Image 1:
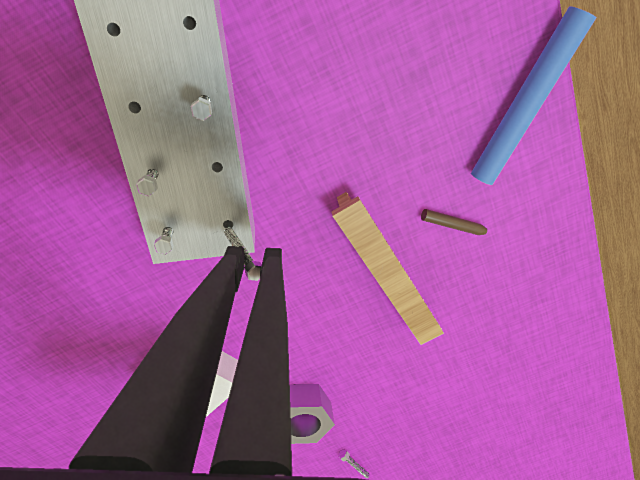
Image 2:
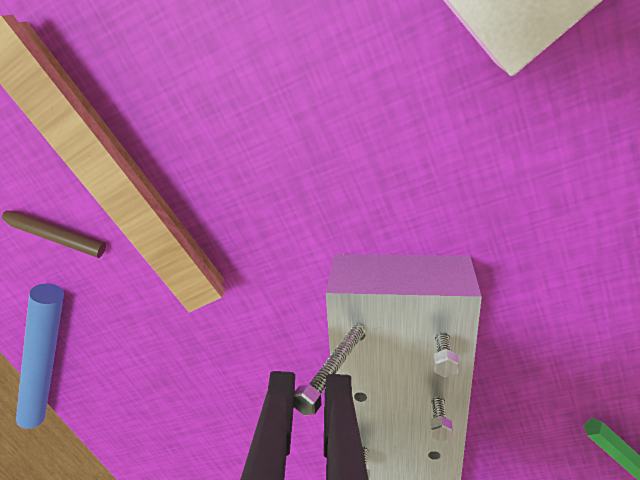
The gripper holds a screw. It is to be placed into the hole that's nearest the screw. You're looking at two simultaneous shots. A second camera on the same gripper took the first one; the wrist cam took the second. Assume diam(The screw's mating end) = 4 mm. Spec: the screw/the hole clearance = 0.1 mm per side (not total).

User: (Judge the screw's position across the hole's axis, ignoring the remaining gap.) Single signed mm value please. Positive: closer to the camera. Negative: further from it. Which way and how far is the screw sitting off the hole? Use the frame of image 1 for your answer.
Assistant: -2.7
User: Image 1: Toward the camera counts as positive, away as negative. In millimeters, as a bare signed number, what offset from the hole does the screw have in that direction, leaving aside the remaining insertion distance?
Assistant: -2.7
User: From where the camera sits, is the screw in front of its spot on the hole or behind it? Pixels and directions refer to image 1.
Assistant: behind
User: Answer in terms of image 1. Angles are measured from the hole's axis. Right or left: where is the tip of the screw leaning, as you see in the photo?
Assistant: left
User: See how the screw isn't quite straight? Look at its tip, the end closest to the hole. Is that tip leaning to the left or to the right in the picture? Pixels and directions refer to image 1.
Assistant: Left
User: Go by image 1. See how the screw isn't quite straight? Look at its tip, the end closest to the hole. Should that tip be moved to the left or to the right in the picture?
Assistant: Right
